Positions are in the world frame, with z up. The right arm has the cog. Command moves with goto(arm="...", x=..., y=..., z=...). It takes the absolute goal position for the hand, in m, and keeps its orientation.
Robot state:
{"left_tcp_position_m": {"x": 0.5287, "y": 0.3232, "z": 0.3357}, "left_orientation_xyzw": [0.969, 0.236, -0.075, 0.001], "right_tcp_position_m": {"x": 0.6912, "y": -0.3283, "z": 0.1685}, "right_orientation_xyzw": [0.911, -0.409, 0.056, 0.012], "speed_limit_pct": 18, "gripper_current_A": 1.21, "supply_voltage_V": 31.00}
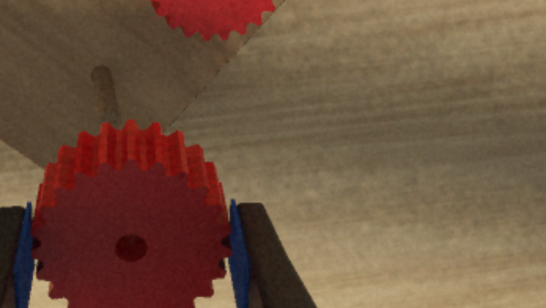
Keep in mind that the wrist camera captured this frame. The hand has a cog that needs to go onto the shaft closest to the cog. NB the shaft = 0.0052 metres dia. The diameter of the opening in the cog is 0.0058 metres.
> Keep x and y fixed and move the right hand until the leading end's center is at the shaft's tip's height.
goto(arm="right", x=0.6912, y=-0.3283, z=0.1324)
